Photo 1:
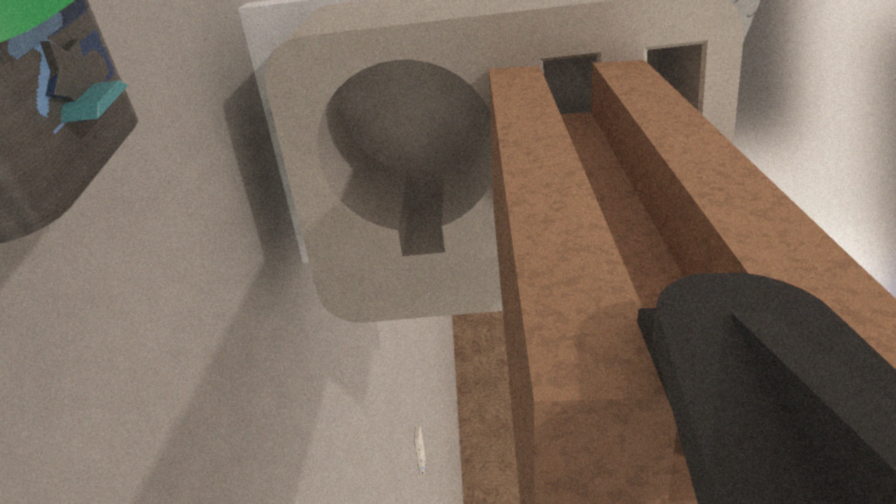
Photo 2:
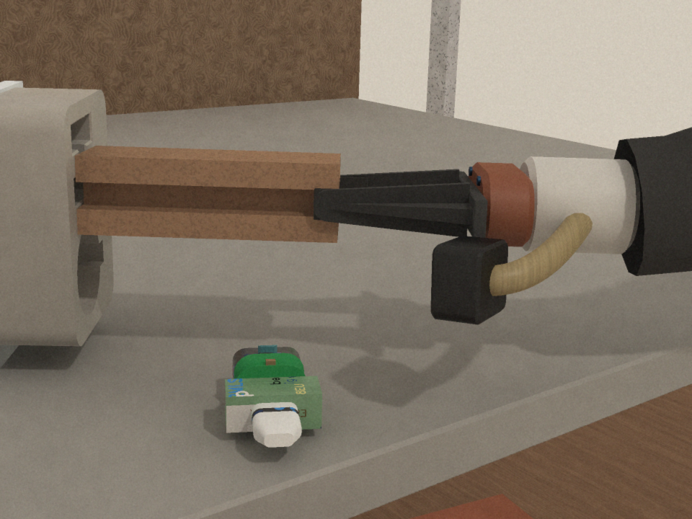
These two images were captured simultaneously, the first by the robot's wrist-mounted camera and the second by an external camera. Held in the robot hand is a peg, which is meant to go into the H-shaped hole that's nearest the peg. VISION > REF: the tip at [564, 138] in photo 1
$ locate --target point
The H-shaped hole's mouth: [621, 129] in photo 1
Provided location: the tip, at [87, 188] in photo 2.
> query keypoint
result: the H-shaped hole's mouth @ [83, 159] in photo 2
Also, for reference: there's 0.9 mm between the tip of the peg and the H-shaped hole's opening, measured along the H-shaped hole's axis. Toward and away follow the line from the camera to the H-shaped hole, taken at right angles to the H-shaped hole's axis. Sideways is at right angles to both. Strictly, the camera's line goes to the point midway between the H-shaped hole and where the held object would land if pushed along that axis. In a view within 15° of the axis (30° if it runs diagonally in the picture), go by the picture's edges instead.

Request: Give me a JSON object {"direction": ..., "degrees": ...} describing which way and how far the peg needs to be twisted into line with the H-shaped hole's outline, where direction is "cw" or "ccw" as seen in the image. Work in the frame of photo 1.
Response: {"direction": "ccw", "degrees": 3}

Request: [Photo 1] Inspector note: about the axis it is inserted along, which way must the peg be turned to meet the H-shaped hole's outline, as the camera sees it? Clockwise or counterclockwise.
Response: counterclockwise

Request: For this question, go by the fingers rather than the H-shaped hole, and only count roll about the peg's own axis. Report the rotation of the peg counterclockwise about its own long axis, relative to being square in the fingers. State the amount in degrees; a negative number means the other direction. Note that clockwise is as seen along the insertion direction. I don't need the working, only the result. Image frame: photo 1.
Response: 1

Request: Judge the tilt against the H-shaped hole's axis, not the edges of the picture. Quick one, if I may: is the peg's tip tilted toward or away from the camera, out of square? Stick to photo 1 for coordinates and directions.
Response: Away

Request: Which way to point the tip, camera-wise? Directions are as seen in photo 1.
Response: Toward the camera.

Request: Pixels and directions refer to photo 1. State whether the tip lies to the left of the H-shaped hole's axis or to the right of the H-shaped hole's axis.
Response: left

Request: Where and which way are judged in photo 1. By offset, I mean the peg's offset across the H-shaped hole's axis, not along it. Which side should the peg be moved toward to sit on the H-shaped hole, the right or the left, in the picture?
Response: right
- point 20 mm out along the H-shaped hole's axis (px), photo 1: [638, 156]
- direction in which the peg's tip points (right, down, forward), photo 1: [0.02, -0.47, 0.88]
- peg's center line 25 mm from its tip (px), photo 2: [135, 190]
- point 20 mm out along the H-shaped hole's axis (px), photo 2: [123, 160]
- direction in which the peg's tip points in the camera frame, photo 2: [-1.00, -0.03, 0.00]
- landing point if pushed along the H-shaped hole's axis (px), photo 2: [85, 188]
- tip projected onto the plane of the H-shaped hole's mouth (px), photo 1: [564, 137]
